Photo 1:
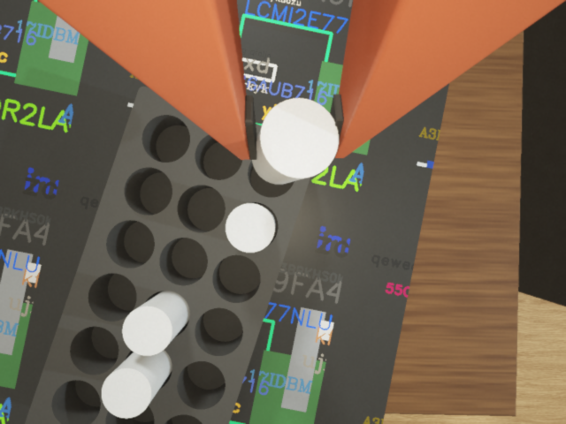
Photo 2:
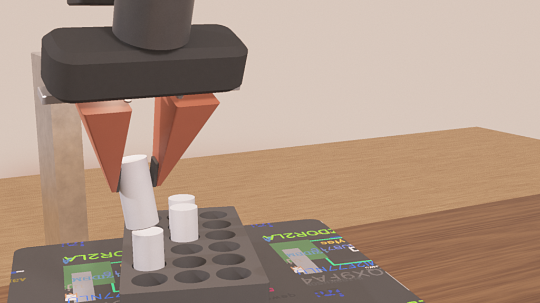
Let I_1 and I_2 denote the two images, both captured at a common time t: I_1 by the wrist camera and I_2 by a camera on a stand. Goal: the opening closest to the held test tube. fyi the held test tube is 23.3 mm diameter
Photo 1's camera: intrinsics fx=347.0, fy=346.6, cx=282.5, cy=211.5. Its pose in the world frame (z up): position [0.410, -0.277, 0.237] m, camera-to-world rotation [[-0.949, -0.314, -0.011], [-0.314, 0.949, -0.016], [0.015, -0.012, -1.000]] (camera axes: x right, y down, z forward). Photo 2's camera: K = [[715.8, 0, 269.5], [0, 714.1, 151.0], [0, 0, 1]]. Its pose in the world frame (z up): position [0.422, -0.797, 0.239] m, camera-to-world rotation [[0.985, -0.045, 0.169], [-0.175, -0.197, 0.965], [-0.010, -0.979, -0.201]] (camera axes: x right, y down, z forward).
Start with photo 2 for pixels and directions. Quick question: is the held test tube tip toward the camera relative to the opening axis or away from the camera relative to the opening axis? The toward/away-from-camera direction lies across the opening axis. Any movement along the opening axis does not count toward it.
toward

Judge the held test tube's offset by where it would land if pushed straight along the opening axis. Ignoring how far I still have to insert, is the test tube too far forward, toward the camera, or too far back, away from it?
It's too far forward.

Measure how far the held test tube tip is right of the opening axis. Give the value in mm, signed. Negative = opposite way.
-3

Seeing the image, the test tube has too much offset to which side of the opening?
The left

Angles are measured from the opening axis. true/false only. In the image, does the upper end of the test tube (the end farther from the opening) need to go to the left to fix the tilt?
false

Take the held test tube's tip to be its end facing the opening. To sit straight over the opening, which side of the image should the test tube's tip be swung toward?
Left
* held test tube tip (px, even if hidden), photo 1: (278, 157)
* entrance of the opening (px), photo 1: (271, 173)
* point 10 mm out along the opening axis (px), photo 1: (271, 171)
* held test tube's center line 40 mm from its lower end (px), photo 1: (294, 143)
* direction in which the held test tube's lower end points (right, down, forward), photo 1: [-0.14, -0.04, 0.99]
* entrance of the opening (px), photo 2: (149, 279)
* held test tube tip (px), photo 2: (142, 225)
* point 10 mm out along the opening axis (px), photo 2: (149, 266)
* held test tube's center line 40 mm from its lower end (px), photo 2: (132, 171)
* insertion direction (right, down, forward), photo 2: [0.01, 0.98, 0.20]
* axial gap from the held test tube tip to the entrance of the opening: 42 mm
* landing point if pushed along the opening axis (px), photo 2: (145, 281)
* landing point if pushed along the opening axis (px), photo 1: (278, 170)

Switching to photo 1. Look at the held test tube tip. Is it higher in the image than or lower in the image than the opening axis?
higher

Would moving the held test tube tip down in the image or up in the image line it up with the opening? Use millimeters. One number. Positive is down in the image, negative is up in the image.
2
